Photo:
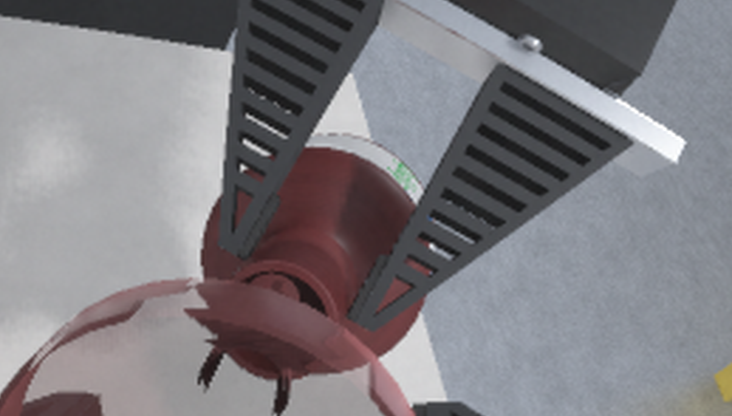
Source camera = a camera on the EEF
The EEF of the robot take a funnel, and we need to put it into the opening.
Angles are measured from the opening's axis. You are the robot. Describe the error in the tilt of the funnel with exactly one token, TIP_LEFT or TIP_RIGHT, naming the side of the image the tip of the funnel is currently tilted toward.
TIP_LEFT
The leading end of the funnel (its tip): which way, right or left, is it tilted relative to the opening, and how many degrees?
Left, 6°
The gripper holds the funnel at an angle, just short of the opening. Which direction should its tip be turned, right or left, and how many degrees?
Right, 6 degrees
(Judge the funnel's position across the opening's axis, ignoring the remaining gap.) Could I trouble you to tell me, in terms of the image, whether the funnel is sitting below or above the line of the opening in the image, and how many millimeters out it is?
Above, 5 mm
